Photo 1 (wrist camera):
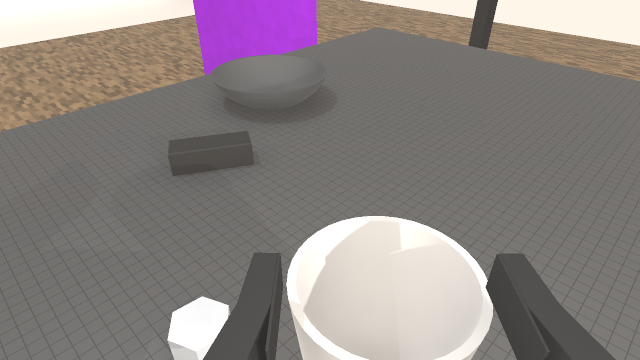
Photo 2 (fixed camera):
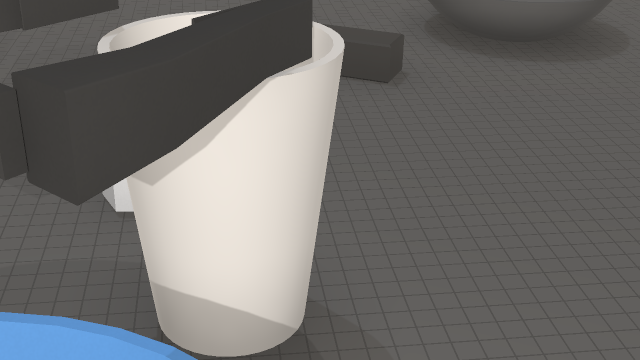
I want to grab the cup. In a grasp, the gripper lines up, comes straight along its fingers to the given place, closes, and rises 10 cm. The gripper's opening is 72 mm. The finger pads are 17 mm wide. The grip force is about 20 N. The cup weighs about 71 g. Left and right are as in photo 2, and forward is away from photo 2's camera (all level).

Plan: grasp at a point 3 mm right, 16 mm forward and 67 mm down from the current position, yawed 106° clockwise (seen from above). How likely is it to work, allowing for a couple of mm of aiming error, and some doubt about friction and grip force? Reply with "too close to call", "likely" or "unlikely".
likely
